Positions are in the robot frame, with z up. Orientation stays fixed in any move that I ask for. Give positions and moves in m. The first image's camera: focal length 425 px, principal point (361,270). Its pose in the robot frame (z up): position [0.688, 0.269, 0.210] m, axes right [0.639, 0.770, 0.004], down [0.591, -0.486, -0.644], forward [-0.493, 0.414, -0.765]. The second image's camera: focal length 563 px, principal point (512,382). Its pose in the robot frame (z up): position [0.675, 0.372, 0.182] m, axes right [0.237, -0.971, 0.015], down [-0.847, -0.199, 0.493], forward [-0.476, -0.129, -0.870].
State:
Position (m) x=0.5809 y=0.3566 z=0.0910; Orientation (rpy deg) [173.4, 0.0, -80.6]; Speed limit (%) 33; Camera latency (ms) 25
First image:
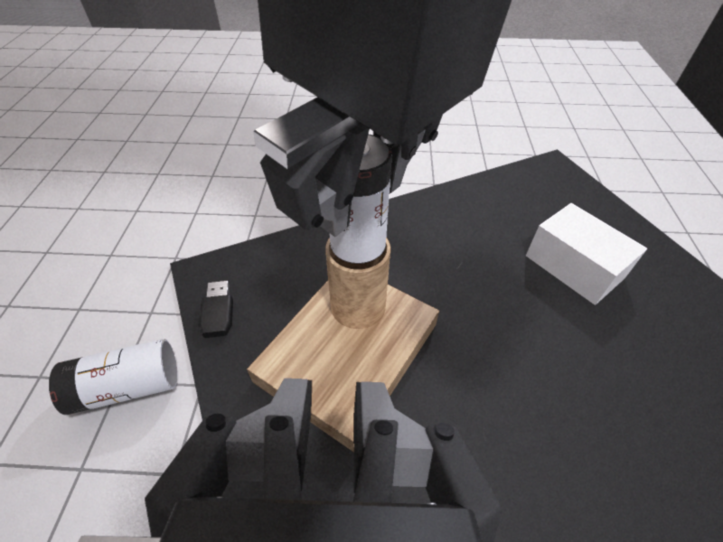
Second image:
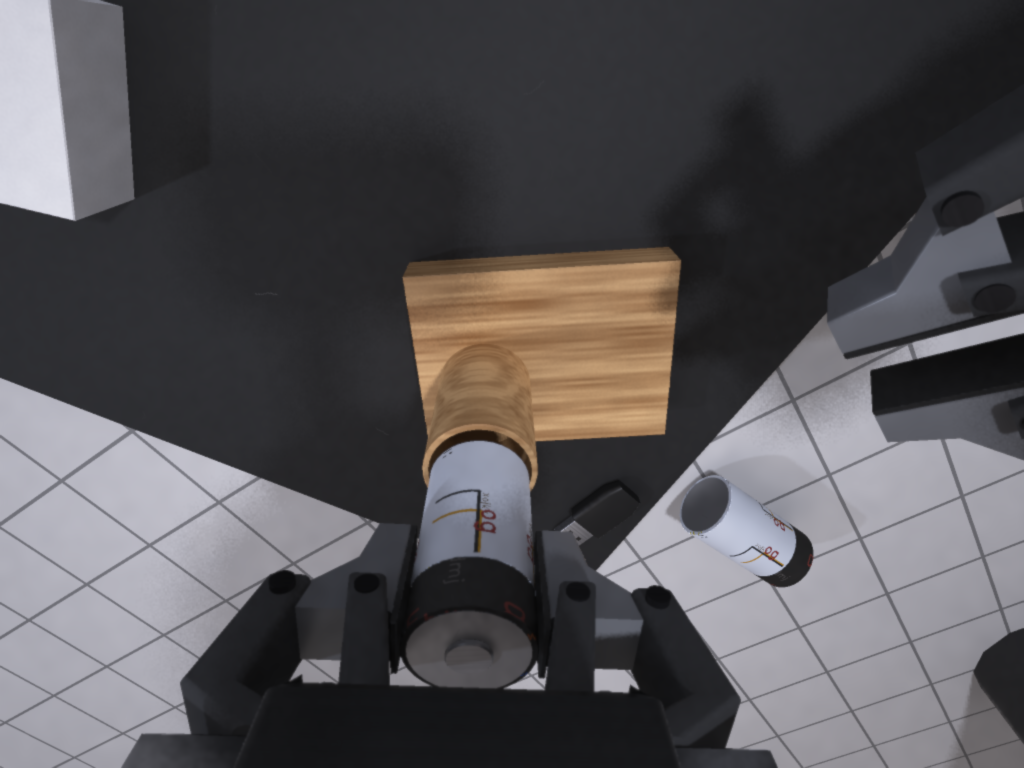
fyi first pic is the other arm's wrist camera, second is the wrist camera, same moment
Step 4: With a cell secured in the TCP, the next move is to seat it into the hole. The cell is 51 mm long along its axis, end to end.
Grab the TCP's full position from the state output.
x=0.5809 y=0.3566 z=0.0910
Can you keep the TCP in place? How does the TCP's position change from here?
x=0.0000 y=0.0000 z=0.0000
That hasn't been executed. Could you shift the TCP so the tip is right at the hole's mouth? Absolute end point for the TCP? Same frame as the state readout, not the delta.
x=0.5809 y=0.3566 z=0.0877
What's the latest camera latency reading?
25 ms
